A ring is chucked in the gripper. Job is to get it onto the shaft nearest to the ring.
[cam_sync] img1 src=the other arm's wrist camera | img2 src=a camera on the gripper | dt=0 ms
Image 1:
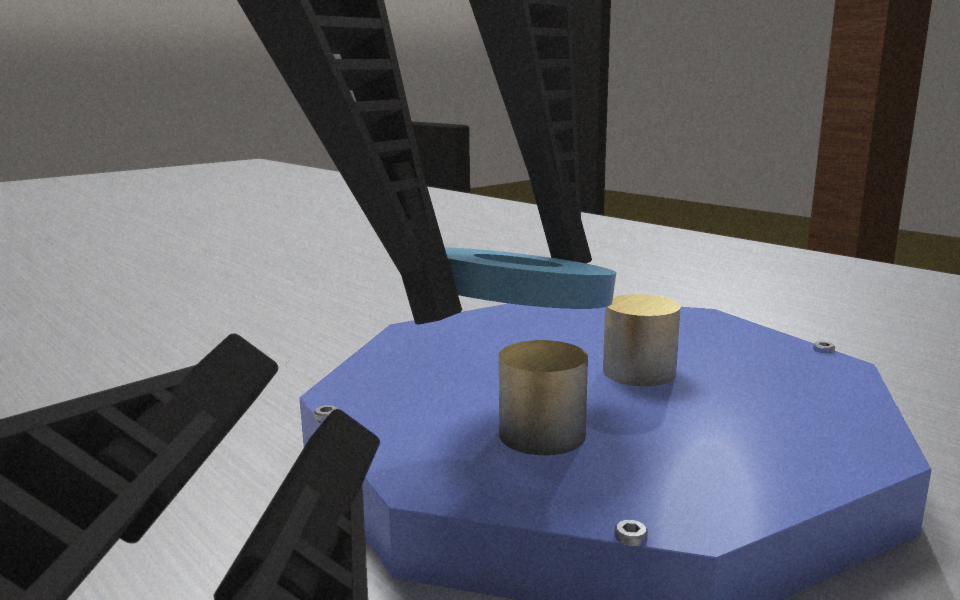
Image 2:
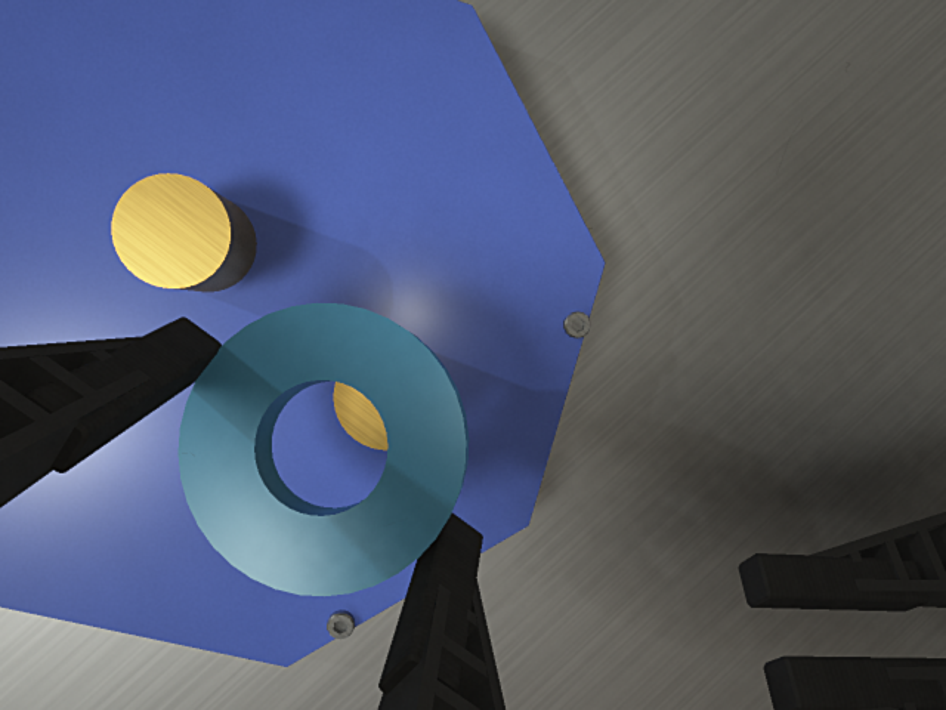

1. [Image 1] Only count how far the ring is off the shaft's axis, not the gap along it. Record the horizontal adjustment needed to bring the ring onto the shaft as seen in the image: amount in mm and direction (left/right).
7 mm right
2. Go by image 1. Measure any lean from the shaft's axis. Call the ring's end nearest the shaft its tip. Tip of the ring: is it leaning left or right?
Left.
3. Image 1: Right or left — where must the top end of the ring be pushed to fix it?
It must be pushed to the left.
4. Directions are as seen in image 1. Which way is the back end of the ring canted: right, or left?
It's canted right.
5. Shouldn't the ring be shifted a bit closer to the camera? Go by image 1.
Yes
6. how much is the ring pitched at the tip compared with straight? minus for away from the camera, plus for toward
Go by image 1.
+9°
